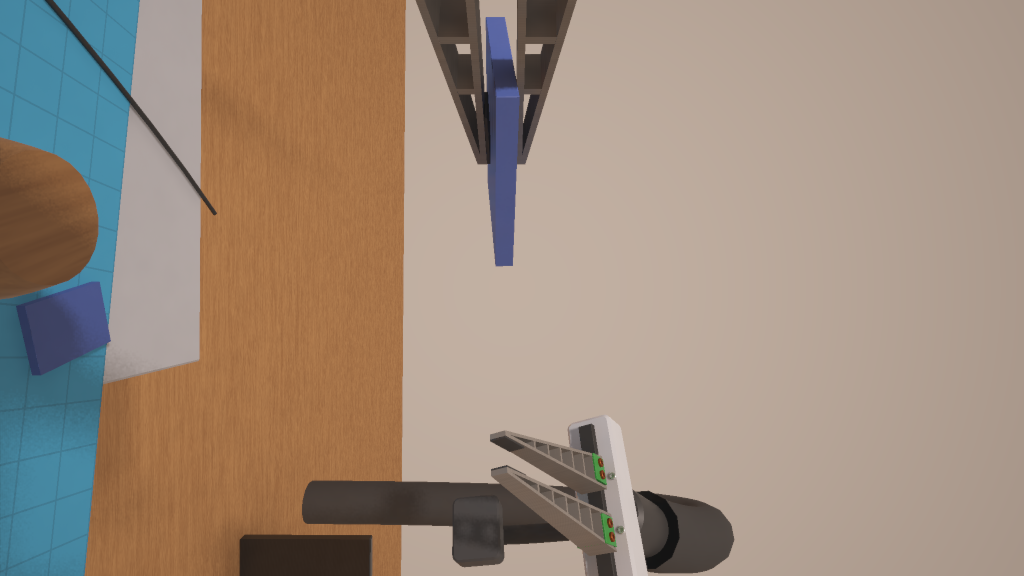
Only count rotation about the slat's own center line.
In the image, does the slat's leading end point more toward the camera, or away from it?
Away
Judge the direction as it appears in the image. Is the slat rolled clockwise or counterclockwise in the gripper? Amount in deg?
5° counterclockwise
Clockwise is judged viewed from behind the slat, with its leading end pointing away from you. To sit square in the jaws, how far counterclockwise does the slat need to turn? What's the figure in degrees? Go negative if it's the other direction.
-5
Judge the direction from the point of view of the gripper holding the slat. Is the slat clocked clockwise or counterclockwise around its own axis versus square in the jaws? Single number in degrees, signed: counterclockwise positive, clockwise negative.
5
